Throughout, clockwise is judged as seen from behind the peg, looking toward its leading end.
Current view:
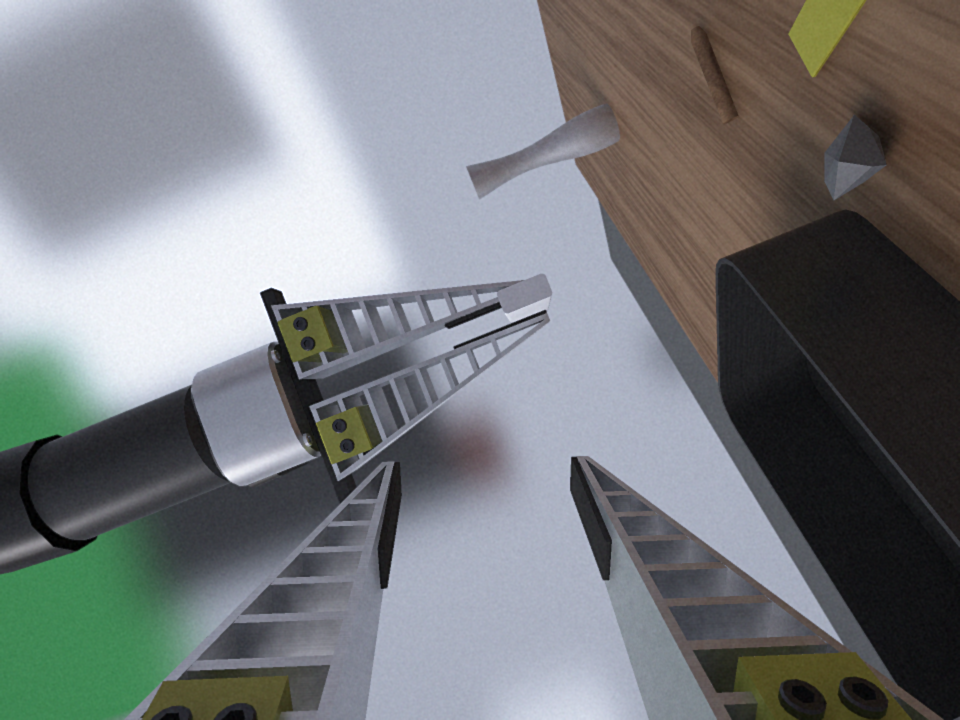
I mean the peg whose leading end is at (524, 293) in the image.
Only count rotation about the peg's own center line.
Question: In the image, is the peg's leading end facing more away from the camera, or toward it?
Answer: toward
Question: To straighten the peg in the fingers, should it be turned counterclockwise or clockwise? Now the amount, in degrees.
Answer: 0 degrees
